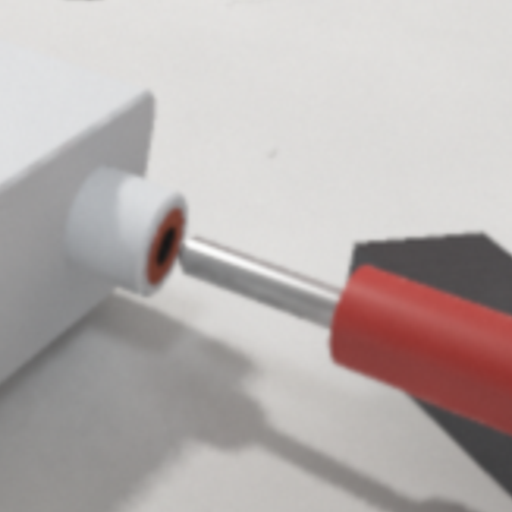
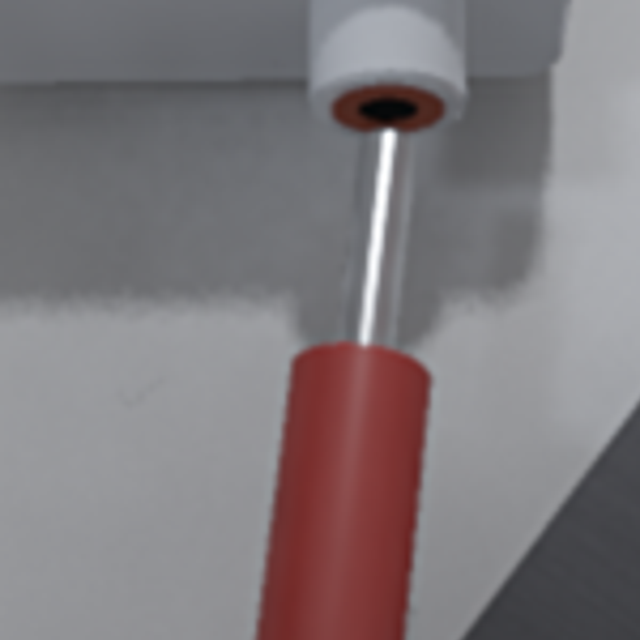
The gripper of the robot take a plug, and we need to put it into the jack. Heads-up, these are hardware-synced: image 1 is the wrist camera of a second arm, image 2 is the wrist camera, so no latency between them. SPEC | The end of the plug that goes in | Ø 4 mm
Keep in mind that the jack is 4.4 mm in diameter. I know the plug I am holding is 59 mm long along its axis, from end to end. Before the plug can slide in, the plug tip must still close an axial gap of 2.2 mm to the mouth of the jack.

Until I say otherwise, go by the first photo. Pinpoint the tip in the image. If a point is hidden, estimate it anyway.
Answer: [186, 253]
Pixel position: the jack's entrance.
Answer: [165, 246]
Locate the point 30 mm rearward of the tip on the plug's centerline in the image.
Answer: [477, 362]
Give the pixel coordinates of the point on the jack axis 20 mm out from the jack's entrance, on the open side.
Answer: [357, 320]
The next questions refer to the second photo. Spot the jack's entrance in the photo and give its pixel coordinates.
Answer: [388, 109]
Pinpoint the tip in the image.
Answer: [389, 138]
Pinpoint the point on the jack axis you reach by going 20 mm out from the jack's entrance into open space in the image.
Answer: [390, 378]
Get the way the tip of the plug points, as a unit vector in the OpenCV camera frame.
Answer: [0.12, -0.91, 0.41]
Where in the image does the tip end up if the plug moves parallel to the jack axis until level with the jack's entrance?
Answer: [388, 109]
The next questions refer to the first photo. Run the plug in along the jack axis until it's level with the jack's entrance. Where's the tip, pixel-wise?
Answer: [165, 245]
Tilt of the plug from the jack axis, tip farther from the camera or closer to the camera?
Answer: Farther
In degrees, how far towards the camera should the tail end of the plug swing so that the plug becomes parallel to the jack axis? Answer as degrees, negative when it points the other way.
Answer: -8
